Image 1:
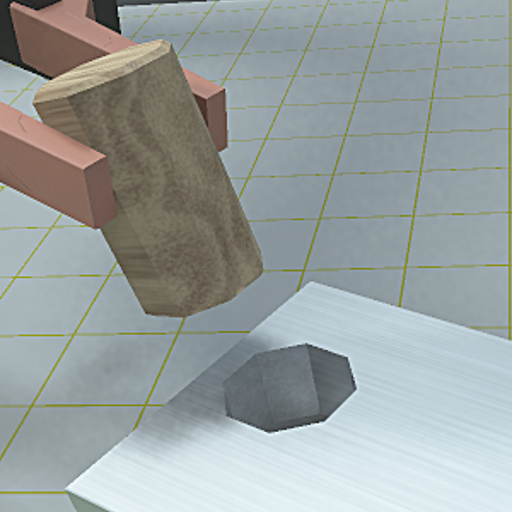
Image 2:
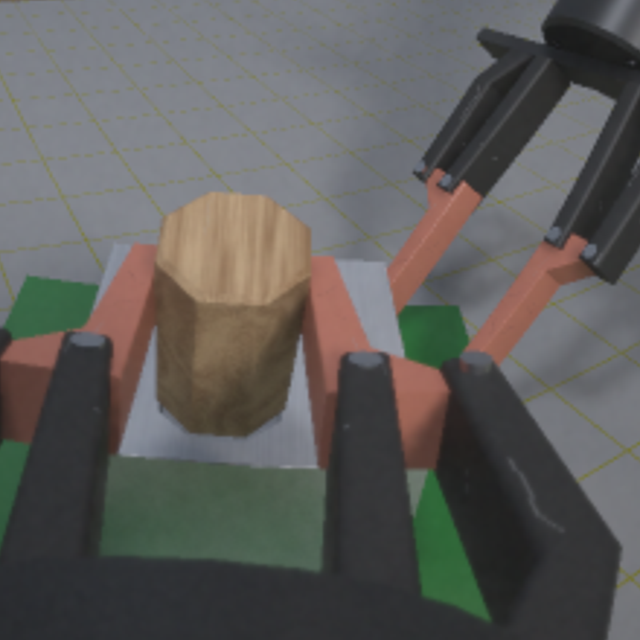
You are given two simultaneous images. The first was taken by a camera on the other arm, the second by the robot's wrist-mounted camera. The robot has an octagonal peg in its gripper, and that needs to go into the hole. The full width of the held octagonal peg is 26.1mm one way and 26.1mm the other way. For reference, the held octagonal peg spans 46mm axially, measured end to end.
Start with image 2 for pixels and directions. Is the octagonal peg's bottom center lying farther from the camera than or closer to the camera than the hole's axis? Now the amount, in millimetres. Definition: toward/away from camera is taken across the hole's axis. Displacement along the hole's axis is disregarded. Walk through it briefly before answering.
Image 2: bottom at (222, 386), hole at (221, 399)
Image 1: bottom at (206, 287), hole at (288, 385)
Let g be the gap along the axis, d the offset away from image 2's camera, and s the offset to the right in image 2
s ≈ -0.1 mm
In image 2 it looks 2.9 mm out along the axis: 0.73 g + 0.68 d = 2.9
In image 1 it looks 24.0 mm out along the axis: 0.79 g - 0.44 d - 0.43 s = 24.0
Solving: g = 20.5 mm, d = -17.7 mm
=> closer, 17.7 mm
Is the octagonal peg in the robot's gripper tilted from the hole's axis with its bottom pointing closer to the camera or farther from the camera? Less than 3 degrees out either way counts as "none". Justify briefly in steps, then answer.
If it were straight, the octagonal peg would be seen about 48° from end-on
It's seen about 33° from end-on
Its top leans 48 - 33 = 15° closer to the camera, so its bottom points farther from the camera
=> farther
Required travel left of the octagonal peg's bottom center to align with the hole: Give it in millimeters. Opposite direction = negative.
-0.1
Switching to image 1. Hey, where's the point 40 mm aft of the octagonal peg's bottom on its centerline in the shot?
(116, 98)
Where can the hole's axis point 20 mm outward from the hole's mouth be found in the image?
(271, 310)
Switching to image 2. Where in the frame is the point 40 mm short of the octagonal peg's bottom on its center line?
(233, 263)
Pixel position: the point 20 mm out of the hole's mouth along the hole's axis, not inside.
(226, 337)
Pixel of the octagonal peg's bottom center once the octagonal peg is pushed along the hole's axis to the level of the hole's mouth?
(216, 451)
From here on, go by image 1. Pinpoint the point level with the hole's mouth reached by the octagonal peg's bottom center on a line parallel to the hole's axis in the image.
(228, 363)
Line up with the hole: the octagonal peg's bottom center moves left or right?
right
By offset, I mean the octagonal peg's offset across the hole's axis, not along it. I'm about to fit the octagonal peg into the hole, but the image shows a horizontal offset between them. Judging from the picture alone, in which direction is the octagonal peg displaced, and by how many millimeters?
Left, 11.7 mm.
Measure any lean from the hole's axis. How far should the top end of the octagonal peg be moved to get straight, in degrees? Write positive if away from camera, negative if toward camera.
-11°
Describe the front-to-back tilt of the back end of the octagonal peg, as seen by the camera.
Leaning away from the camera
